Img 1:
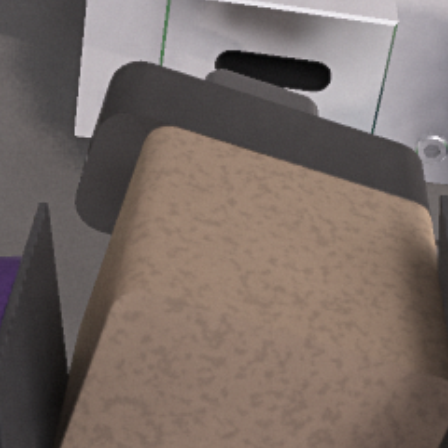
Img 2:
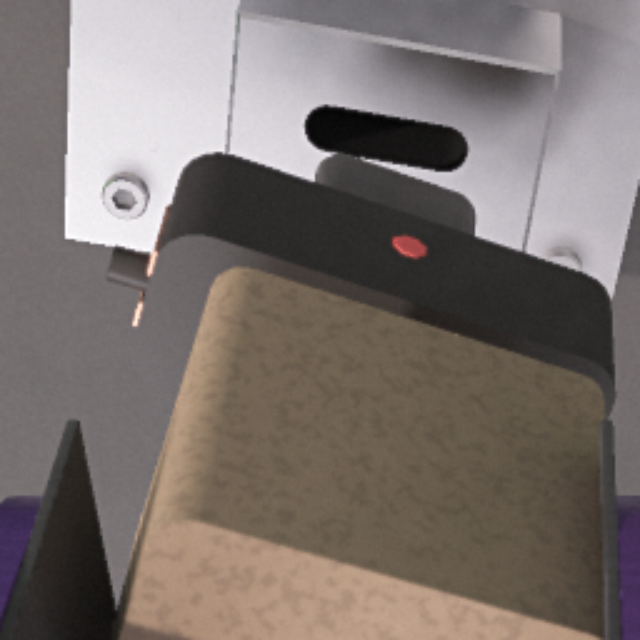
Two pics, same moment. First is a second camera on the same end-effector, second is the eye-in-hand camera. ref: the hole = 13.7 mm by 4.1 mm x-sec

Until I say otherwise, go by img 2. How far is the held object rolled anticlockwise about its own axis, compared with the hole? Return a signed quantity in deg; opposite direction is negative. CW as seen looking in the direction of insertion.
-10.6

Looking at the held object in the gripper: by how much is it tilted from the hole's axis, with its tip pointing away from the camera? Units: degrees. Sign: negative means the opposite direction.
-3.5

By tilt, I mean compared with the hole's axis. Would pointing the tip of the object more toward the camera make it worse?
Yes

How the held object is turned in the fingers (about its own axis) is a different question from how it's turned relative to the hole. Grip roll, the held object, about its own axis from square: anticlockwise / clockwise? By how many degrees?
21.0° clockwise

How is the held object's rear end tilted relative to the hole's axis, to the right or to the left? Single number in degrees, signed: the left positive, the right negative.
-1.4

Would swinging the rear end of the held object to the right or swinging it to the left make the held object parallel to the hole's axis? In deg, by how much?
1.4° left

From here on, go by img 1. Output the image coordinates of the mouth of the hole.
(273, 71)

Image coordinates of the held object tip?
(260, 96)

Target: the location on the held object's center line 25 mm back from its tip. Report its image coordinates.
(255, 208)

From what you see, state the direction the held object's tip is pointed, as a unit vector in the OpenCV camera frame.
[-0.01, -0.48, 0.88]

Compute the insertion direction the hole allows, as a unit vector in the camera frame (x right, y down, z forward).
[-0.03, -0.54, 0.84]

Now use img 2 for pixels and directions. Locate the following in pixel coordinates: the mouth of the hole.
(386, 139)

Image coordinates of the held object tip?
(396, 192)

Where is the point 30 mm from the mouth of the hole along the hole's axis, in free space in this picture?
(354, 312)

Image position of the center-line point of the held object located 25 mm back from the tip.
(376, 365)

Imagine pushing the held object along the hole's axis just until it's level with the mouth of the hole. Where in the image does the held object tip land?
(403, 151)

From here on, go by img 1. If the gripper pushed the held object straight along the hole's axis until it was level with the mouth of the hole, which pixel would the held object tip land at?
(261, 63)
